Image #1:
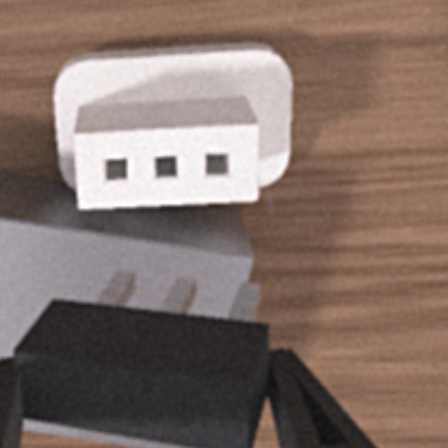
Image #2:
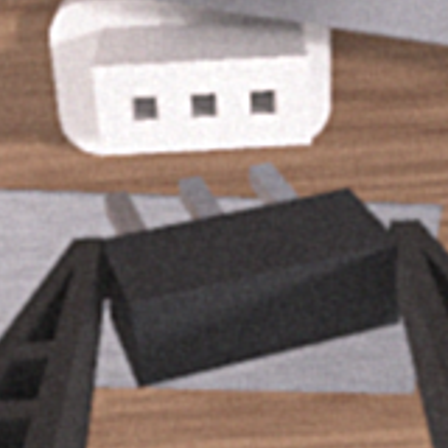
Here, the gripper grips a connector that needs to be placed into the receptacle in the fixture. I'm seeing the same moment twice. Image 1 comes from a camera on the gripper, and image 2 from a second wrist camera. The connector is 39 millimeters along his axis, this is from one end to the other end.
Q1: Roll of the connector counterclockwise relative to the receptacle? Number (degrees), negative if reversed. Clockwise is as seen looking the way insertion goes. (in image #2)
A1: 0
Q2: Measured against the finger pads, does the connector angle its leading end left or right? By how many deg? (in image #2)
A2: left, 17°
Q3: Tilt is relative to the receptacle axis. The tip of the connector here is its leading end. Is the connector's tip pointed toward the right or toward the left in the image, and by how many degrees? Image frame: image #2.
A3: Toward the left, 17°
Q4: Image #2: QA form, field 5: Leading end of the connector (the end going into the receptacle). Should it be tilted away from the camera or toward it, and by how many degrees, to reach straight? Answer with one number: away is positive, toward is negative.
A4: -2°
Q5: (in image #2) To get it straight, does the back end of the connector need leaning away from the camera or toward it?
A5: Away from the camera
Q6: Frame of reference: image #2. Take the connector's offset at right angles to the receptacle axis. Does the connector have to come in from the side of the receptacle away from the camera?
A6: No
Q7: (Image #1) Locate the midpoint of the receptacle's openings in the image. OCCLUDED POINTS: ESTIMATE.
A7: [166, 167]
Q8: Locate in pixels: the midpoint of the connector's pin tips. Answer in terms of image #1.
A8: [187, 285]
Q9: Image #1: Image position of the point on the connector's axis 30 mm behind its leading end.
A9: [143, 371]
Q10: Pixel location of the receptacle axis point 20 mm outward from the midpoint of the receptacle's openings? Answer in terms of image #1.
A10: [171, 199]
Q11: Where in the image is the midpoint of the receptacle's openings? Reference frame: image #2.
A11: [203, 107]
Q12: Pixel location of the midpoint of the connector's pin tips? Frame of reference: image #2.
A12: [189, 188]
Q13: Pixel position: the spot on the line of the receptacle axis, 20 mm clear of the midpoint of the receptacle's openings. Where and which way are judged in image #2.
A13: [202, 150]
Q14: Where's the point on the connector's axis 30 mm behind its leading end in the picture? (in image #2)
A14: [250, 280]
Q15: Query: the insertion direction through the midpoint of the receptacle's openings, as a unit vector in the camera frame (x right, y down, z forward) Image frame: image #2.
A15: [-0.05, -0.42, 0.90]
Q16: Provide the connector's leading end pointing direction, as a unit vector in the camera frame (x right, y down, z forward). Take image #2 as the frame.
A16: [-0.35, -0.39, 0.85]
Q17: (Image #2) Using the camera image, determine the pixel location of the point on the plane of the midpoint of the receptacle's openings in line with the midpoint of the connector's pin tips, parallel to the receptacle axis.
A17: [194, 77]
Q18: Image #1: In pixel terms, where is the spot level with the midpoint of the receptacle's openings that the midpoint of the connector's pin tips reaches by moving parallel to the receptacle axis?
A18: [173, 193]
